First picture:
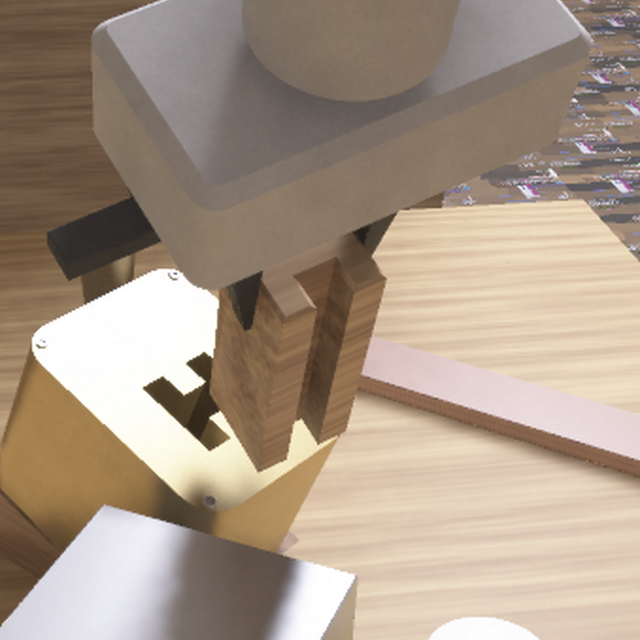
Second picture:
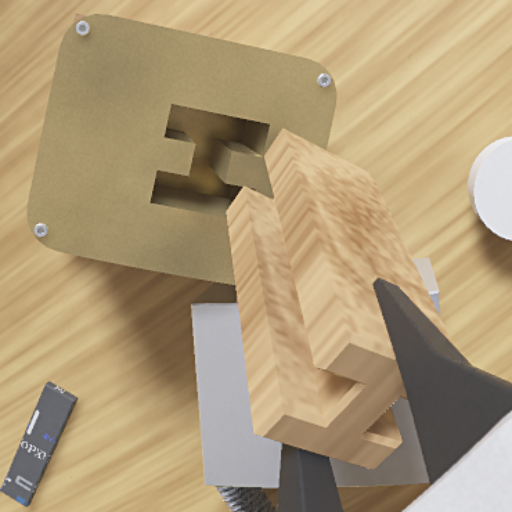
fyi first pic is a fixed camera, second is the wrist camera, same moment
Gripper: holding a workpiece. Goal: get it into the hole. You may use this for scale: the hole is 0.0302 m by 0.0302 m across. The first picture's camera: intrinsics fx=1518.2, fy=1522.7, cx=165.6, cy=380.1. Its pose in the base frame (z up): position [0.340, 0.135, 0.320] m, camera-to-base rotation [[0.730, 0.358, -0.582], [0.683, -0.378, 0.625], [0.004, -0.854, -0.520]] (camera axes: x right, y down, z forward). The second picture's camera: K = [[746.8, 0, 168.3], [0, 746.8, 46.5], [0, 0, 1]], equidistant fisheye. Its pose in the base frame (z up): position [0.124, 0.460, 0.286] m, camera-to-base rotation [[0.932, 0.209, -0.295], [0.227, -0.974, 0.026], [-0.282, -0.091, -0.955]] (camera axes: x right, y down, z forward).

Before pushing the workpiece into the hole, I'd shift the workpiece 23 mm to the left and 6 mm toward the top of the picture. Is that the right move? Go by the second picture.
No. Tilt the workpiece's back end 4.0 degrees to the right and 20.2 degrees toward the top of the picture, pivoting on its tip. Turn it 16.1 degrees anticlockwise, as seen from its back end. Then make that move, and slide it straight in.
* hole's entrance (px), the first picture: (207, 399)
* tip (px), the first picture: (276, 414)
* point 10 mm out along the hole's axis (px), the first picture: (216, 378)
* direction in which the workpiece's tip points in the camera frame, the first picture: [-0.02, 0.49, 0.87]
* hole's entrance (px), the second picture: (210, 163)
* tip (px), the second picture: (298, 190)
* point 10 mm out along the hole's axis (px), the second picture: (214, 168)
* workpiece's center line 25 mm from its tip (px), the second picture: (313, 240)
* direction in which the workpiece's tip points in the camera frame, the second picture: [0.00, -0.33, 0.94]
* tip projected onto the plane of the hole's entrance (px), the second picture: (284, 181)
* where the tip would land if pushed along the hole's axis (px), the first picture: (259, 450)

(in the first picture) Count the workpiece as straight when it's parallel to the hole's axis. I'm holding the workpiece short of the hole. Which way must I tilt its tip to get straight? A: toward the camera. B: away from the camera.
A

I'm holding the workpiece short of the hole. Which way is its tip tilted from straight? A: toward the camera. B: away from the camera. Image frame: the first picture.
B
